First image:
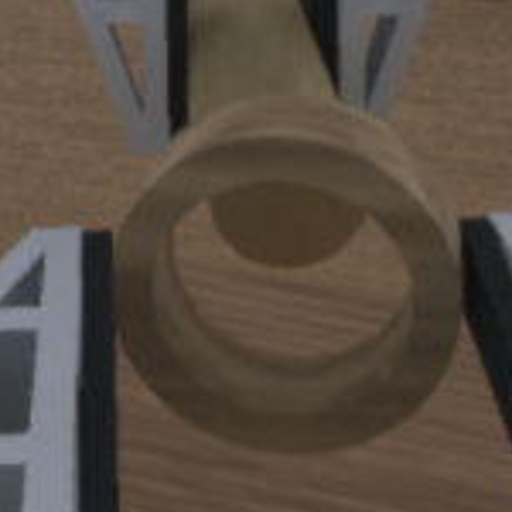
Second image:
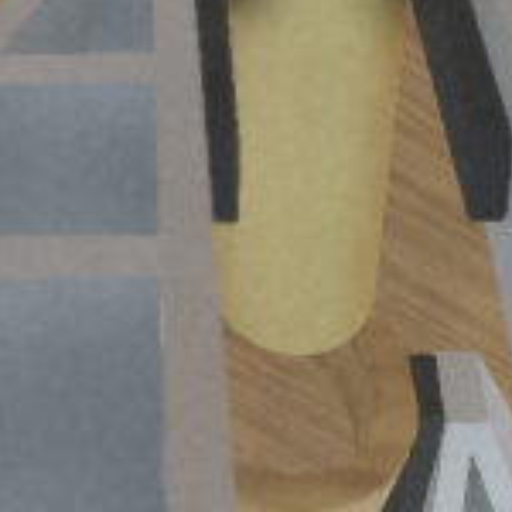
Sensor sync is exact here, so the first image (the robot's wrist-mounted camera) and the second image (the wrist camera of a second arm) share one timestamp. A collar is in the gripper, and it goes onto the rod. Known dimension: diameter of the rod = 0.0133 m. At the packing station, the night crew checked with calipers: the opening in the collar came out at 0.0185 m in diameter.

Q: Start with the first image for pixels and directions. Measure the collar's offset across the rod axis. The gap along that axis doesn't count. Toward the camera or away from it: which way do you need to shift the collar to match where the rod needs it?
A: Away

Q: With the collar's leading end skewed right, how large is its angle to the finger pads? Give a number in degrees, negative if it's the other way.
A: 12.0

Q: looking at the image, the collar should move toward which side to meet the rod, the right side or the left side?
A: the right side
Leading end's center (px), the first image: [293, 248]
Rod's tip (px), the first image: [289, 196]
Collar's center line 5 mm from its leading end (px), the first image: [286, 277]
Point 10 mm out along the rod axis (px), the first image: [303, 249]
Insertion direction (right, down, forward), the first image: [-0.01, -0.32, 0.95]
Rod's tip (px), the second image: [292, 281]
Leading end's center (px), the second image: [277, 369]
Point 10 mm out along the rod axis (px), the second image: [288, 351]
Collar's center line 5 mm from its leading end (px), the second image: [263, 402]
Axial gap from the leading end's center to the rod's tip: 11.4 mm
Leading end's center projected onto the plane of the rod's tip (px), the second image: [282, 289]
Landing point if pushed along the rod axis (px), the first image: [277, 188]
